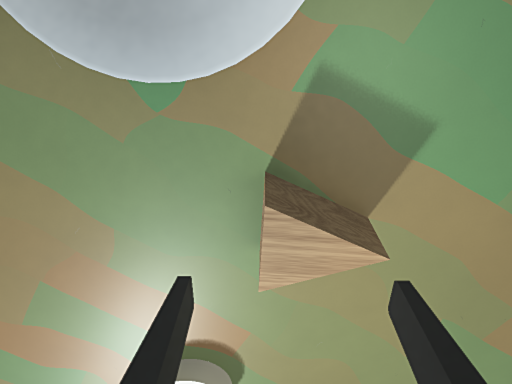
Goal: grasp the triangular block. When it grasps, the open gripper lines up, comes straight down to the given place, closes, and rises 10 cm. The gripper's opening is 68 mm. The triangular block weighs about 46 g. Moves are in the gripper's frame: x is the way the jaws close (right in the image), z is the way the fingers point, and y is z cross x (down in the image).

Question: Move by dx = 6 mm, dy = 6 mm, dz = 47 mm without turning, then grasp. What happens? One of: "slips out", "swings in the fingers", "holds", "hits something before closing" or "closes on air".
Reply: closes on air
